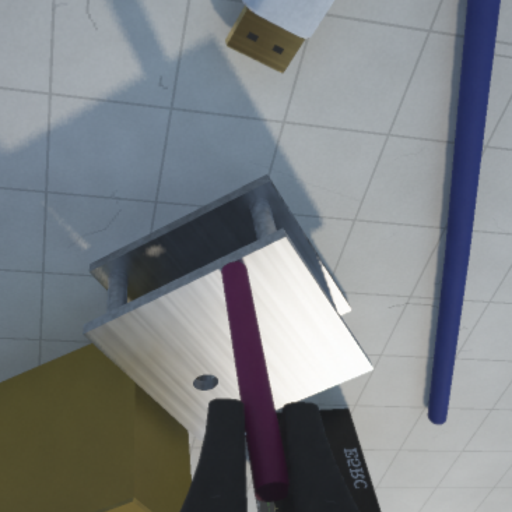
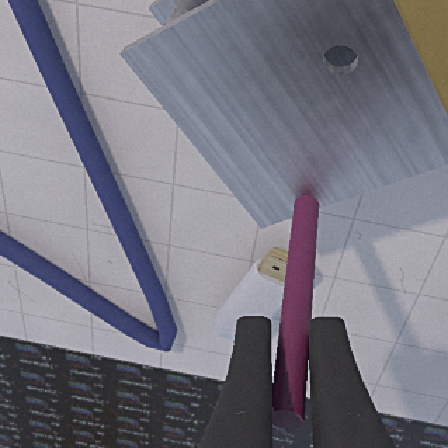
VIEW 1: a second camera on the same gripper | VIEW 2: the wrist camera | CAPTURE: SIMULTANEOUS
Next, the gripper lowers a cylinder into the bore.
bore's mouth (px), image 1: (205, 382)
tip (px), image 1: (234, 271)
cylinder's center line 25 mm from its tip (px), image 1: (250, 360)
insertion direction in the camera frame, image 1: [-0.11, -0.58, 0.81]
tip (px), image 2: (306, 204)
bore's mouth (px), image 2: (340, 60)
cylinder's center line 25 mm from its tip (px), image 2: (298, 292)
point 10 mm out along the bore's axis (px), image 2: (339, 88)
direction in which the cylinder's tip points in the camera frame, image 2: [0.14, -0.58, 0.81]
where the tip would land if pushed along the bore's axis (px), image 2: (306, 204)
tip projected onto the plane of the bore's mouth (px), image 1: (234, 270)
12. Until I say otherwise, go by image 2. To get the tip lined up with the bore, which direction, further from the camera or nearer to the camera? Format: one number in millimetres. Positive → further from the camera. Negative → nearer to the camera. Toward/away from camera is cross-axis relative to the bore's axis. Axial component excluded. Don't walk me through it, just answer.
-39.2
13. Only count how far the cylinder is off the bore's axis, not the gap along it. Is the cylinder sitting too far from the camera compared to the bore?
Yes
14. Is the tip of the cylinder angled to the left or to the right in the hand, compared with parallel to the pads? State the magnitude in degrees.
7 deg right
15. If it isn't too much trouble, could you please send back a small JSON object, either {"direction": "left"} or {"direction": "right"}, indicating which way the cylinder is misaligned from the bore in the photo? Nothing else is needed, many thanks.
{"direction": "left"}
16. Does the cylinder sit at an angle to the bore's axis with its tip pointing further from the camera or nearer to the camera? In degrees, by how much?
0 deg
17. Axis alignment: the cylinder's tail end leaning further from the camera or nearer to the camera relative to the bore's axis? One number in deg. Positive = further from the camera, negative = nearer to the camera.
0
